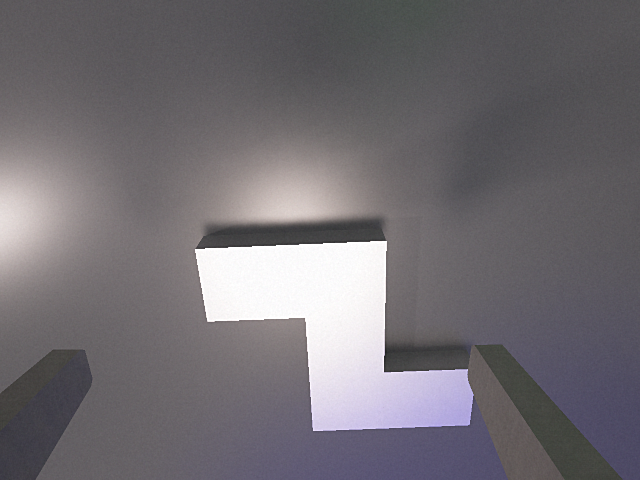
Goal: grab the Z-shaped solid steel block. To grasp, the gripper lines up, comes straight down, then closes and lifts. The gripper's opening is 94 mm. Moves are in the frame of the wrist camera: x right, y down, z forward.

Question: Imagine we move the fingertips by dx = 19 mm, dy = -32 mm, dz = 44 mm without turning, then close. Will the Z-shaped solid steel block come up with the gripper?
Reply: No
